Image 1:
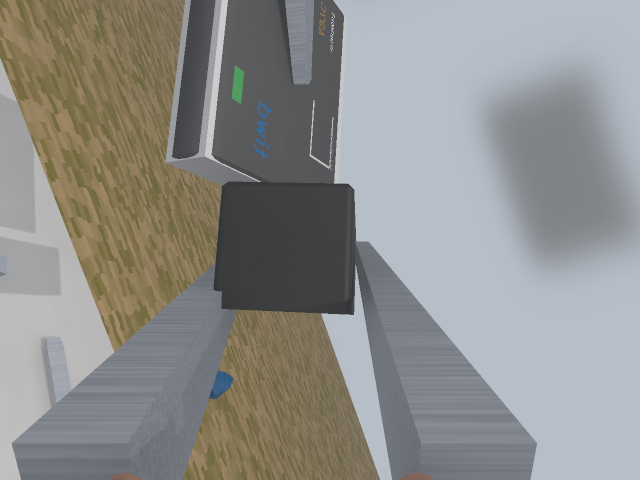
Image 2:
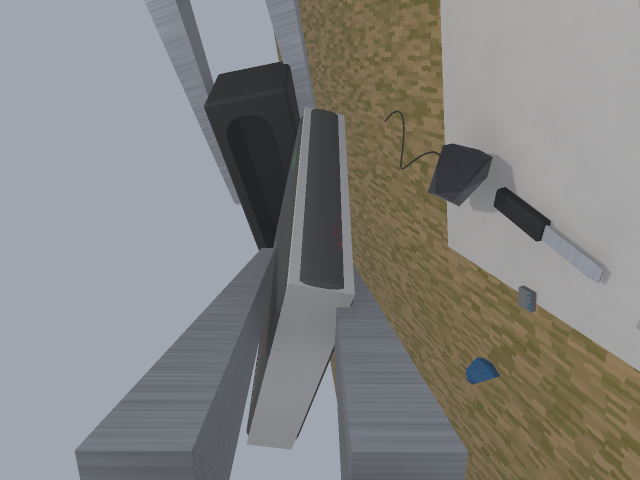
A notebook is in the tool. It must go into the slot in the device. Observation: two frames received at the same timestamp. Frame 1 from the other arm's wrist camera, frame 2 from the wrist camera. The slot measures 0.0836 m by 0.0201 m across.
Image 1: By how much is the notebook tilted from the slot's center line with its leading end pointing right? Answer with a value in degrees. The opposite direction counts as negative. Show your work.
Leading end at [266, 195]
50 mm back along its center line: [276, 66]
If it were straight, that would be at [274, 66]
The difference has a component of 2.4 px right
At about 2.67 px/mm, that's 2.4 / 2.67 = 0.9 mm
Its back end leans asin(0.9 / 50) = 1° that way, so its leading end points left
So: -1
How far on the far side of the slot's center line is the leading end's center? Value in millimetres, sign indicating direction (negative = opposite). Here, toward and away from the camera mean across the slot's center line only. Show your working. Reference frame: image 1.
Image 1: leading end at [266, 195], slot at [314, 221]
Image 2: leading end at [304, 193], slot at [270, 198]
Let g be the gap along the axis, d the offset away from image 1's camera, and s the offset to the right in image 1
s ≈ -18.0 mm
In image 1 it looks 8.5 mm out along the axis: 0.98 g - 0.2 d - 0.01 s = 8.5
In image 2 it looks -4.5 mm out along the axis: 0.58 g + 0.7 d + 0.42 s = -4.5
Solving: g = 8.0 mm, d = -2.3 mm
So: -2.3
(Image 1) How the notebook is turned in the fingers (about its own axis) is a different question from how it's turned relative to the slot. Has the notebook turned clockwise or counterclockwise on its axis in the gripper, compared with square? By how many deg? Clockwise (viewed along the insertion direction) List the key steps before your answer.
Across its leading end, its midline runs from [248, 196] to [283, 193]
Square in the fingers, that would run from [246, 195] to [286, 194]
So it's rolled about 12° clockwise
So: 12° clockwise
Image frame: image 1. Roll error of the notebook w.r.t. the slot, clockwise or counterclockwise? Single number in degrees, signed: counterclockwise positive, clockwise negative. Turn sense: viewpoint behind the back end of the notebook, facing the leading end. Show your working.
Across its leading end, its midline runs from [248, 196] to [283, 193]
Matched to the slot, that would run from [245, 194] to [287, 195]
So it's rolled about 24° clockwise
So: -24
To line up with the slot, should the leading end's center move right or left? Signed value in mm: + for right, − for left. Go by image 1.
18.0
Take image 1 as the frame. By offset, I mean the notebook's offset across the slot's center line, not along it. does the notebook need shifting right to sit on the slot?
yes
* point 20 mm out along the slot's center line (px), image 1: [316, 168]
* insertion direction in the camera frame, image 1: [-0.04, 0.99, -0.16]
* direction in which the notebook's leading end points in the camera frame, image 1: [-0.06, 0.99, -0.16]
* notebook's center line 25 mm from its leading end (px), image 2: [301, 229]
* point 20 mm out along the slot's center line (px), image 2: [267, 225]
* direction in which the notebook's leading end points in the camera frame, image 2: [0.02, -0.65, 0.76]
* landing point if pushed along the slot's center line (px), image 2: [304, 183]
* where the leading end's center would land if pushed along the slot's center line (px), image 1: [264, 216]
